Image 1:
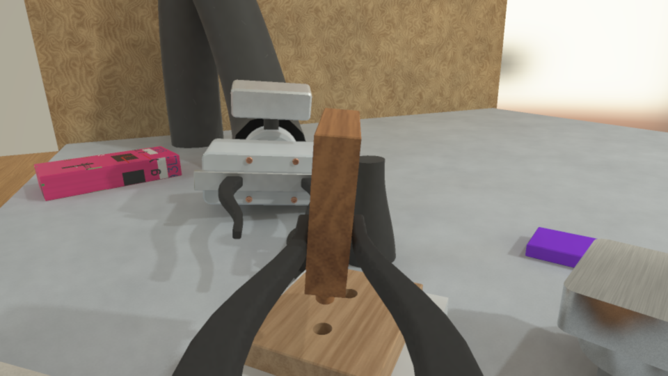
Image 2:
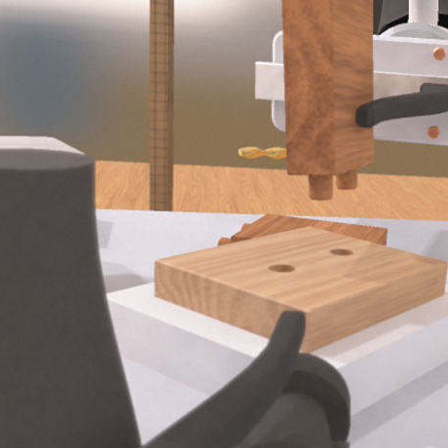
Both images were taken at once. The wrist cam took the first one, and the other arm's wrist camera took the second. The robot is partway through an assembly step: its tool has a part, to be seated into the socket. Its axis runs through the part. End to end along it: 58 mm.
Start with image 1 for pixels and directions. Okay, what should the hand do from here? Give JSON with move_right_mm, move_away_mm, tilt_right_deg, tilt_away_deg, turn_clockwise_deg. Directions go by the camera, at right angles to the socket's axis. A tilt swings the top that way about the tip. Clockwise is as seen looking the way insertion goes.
{"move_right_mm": 3.3, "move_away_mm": 6.7, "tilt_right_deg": -6, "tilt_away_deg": 3, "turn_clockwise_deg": 22}

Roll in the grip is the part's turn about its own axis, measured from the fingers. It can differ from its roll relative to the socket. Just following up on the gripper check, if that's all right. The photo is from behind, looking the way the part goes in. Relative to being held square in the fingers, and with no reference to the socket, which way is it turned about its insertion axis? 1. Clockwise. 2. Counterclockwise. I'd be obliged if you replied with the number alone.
1

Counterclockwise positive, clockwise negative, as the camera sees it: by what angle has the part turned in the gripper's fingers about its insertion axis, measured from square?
-3°
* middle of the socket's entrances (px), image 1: x=336, y=309
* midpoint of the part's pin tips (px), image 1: x=327, y=278
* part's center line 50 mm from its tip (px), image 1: x=338, y=144
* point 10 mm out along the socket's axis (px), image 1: x=336, y=287
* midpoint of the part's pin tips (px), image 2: x=334, y=193
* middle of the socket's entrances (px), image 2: x=313, y=259
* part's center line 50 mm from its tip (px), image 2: x=331, y=3
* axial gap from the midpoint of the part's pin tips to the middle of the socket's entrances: 17.7 mm
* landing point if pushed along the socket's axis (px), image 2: x=330, y=255
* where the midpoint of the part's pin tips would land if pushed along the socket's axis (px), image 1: x=328, y=320
